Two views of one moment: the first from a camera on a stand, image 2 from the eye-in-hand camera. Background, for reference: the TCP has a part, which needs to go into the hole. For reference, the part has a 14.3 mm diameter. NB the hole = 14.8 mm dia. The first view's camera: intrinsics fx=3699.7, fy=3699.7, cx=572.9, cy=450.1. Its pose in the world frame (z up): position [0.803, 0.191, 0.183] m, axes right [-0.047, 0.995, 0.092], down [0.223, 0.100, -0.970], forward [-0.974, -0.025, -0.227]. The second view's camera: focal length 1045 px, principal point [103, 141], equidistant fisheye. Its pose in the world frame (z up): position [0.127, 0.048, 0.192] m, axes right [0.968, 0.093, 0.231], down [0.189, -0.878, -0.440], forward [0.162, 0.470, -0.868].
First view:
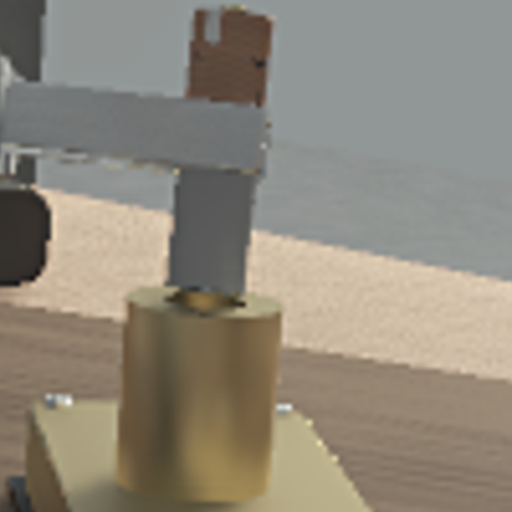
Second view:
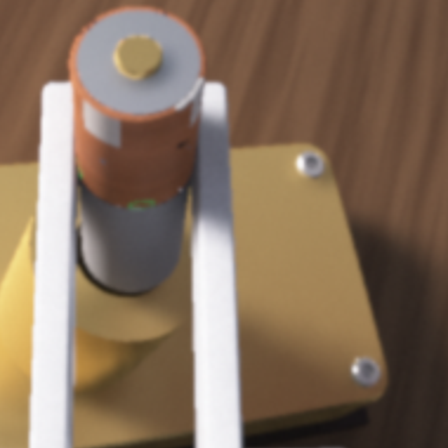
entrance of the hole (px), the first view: [204, 300]
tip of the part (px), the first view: [204, 292]
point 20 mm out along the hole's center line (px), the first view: [212, 190]
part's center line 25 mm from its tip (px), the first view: [219, 153]
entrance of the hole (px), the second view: [122, 249]
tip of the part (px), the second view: [131, 247]
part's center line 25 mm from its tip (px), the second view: [134, 169]
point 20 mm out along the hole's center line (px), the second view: [160, 196]
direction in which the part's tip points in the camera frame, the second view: [0.01, 0.48, 0.88]
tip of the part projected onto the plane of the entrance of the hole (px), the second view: [128, 251]
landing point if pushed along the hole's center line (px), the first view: [203, 301]
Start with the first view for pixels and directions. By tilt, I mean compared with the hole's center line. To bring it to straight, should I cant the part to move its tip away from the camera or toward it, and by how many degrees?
Tip away from the camera, 13.9°
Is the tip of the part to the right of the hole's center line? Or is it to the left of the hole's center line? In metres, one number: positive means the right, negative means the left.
-0.0002
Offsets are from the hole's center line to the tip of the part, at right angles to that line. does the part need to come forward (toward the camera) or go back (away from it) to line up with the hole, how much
back, 0.9 mm
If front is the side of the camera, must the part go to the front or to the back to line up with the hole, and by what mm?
To the back, 0.9 mm.
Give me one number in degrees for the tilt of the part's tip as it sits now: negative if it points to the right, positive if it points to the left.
+2.0°
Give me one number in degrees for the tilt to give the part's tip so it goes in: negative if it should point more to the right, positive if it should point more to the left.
-2.0°
